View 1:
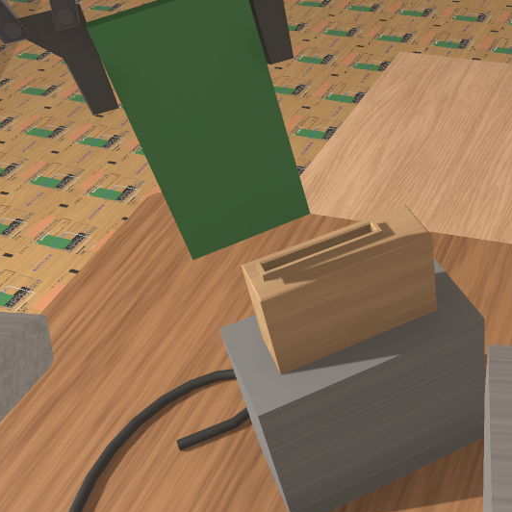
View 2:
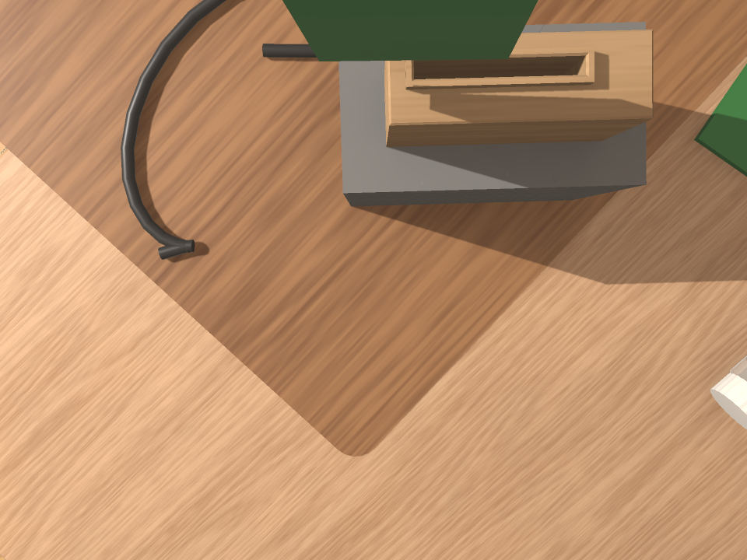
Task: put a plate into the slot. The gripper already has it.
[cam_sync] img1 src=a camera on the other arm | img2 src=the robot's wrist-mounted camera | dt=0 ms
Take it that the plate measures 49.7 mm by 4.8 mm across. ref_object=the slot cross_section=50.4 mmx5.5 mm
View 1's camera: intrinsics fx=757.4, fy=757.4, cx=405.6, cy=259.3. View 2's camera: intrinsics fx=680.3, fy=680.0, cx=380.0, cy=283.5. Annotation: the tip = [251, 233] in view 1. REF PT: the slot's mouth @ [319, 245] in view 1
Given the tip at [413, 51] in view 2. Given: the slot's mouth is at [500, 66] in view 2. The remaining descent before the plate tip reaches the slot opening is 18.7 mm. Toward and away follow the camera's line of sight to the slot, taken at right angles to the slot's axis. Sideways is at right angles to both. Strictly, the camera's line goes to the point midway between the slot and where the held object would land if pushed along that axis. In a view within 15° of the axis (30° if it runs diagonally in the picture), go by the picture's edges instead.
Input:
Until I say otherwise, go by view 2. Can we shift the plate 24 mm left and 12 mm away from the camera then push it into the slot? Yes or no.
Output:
No. That move goes the wrong way. Swing the plate's tail end 3° right and 3° away from the camera, pivoting on its tip. Move the plate 24 mm right and 12 mm away from the camera. Then push it straight in.
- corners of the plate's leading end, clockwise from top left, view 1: [190, 253], [306, 207], [310, 213], [193, 260]
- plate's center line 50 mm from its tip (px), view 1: [213, 130]
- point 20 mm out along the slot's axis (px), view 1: [312, 209]
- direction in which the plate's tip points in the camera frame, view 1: [0.13, 0.71, 0.69]
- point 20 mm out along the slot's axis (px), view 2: [514, 47]
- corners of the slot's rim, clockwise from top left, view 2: [413, 59], [586, 55], [586, 74], [414, 78]
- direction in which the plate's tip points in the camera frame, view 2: [0.06, -0.08, 1.00]
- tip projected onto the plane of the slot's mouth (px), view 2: [409, 69]
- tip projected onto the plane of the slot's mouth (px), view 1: [260, 267]

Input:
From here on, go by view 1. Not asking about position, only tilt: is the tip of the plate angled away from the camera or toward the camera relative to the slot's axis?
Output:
away

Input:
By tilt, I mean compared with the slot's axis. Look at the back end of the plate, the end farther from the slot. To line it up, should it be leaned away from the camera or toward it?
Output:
Away
